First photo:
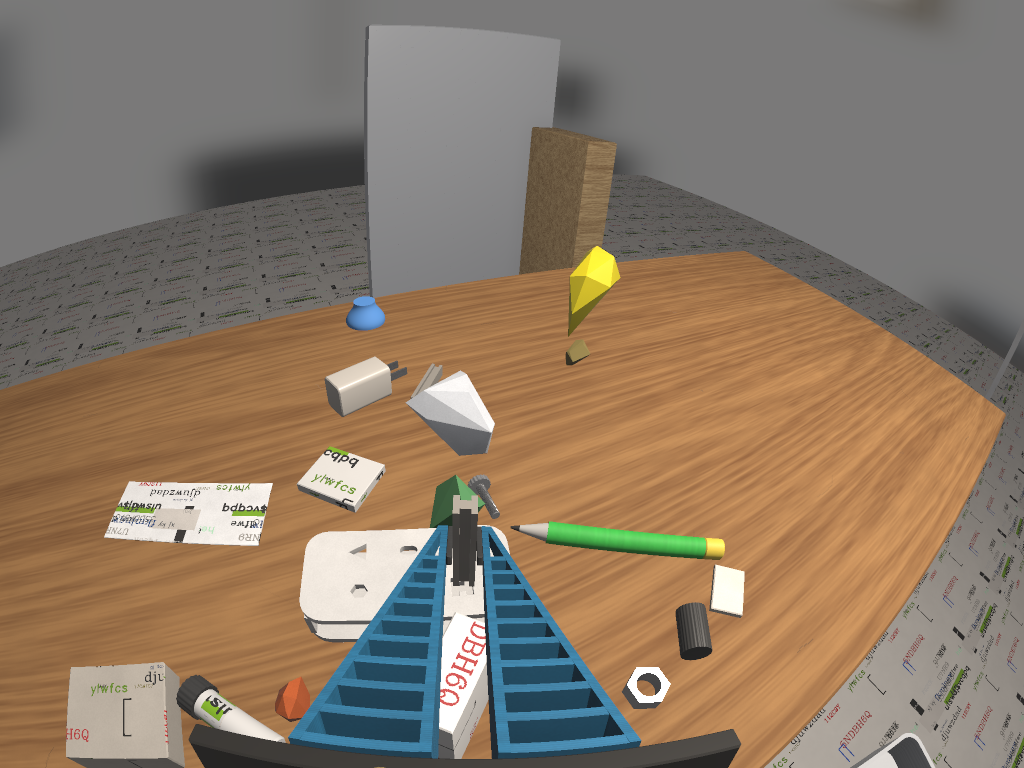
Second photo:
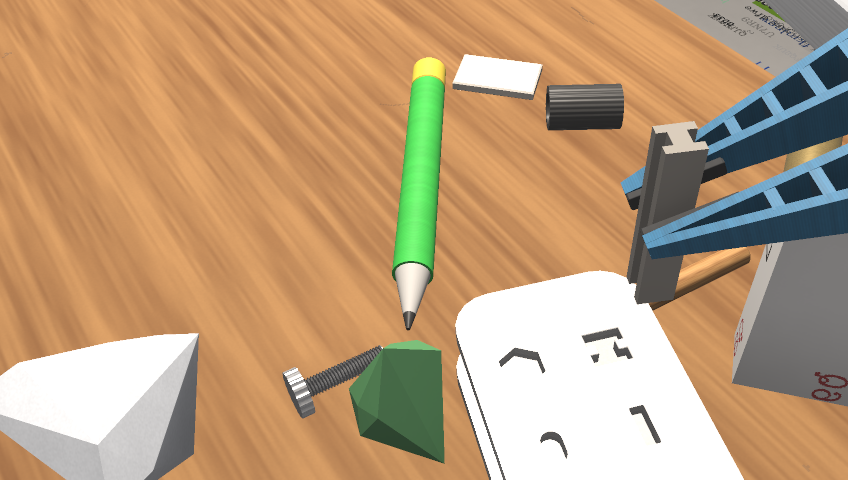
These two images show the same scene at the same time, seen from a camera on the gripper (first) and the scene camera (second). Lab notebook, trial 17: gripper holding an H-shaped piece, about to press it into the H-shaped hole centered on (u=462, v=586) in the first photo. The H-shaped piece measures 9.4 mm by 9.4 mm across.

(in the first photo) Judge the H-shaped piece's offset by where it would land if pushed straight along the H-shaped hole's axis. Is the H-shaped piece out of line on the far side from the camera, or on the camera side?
On the camera side, 8.9 mm.

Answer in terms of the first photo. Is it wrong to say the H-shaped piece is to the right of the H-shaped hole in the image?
No

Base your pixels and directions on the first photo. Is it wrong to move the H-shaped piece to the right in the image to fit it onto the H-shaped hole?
Yes

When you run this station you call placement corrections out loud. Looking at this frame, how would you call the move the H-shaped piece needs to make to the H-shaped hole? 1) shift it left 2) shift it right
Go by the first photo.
1

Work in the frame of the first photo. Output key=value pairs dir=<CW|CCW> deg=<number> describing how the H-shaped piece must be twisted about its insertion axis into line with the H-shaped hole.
dir=CCW deg=6

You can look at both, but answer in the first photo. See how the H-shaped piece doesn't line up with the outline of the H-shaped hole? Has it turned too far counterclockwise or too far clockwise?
clockwise

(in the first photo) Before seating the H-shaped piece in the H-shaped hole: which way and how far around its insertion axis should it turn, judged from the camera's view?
counterclockwise 6°
